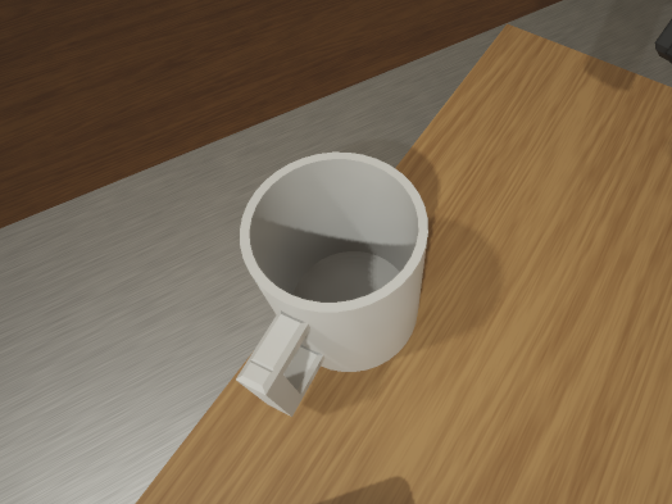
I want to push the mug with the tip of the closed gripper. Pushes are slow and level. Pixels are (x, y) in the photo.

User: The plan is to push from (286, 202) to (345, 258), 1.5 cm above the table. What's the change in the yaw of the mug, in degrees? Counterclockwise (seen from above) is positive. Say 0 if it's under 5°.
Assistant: -16
